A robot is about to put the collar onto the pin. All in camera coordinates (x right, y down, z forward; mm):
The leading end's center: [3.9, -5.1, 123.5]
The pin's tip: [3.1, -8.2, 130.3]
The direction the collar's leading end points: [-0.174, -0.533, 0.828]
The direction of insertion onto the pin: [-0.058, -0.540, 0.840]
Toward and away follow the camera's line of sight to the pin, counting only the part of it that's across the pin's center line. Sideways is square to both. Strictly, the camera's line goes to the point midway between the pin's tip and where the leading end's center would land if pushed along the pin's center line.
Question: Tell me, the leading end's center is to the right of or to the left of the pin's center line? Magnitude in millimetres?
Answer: right, 0.5 mm
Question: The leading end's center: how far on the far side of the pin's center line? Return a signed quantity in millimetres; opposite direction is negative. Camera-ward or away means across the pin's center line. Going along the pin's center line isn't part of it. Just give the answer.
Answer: -1.1
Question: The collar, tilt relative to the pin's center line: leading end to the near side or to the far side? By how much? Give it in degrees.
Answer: near side, 1 degree
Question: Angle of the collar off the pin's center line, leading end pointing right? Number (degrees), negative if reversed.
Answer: -7
